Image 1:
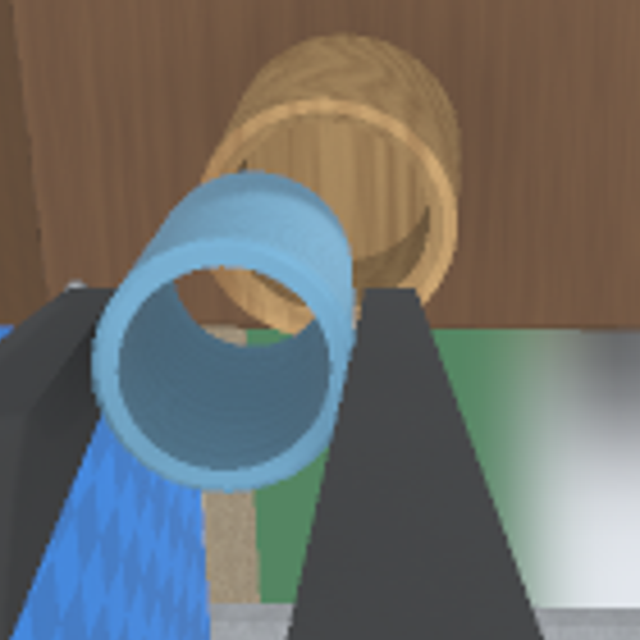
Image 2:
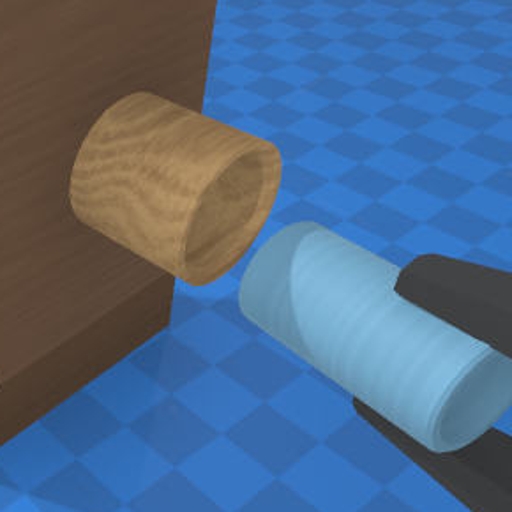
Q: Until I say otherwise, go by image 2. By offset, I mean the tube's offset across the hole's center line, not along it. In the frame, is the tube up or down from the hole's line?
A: It's down from the line in the frame.
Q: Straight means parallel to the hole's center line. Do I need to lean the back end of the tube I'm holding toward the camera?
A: No.
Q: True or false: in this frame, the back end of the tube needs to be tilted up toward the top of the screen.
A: True
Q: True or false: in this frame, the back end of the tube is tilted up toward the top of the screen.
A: False
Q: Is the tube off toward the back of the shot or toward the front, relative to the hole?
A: Toward the back
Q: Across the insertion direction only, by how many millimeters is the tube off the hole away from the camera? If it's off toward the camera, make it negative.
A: +5.3 mm
